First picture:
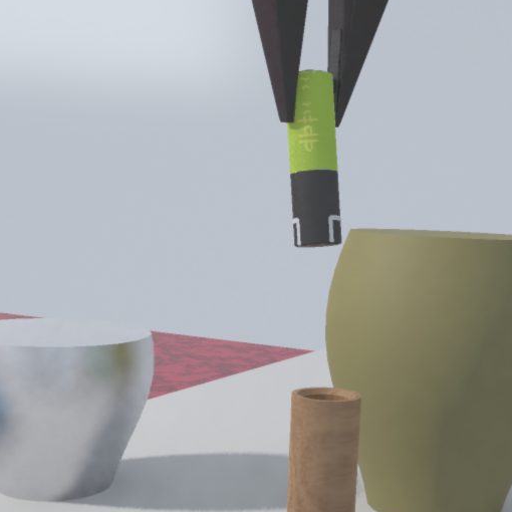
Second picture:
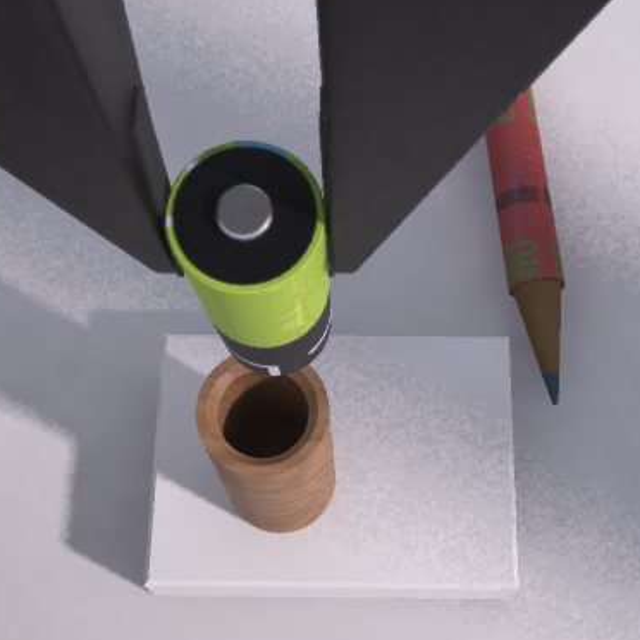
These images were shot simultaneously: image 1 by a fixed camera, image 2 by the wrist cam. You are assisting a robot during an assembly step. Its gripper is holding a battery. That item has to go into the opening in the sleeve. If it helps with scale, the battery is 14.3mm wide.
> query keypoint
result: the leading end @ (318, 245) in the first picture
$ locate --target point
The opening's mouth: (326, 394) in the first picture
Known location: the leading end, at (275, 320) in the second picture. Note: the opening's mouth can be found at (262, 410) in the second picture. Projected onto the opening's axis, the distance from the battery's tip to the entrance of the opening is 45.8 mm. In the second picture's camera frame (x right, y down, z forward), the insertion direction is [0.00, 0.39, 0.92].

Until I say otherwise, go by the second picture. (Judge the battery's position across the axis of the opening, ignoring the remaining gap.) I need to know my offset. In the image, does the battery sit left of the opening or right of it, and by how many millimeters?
Right of it, 5 mm

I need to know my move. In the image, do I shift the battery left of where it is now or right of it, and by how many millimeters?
Left of it, 5 mm

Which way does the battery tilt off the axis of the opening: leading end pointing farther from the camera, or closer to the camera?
farther

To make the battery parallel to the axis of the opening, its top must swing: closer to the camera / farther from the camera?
farther

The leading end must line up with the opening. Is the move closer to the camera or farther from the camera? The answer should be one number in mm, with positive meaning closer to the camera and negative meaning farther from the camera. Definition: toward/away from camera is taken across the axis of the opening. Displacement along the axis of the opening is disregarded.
-2

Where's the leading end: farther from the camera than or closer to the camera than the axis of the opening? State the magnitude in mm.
2 mm closer
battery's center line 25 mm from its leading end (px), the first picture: (313, 161)
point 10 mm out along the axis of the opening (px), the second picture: (257, 393)
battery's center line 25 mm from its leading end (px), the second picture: (263, 277)
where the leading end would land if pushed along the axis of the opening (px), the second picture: (294, 415)
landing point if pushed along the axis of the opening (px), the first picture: (311, 395)
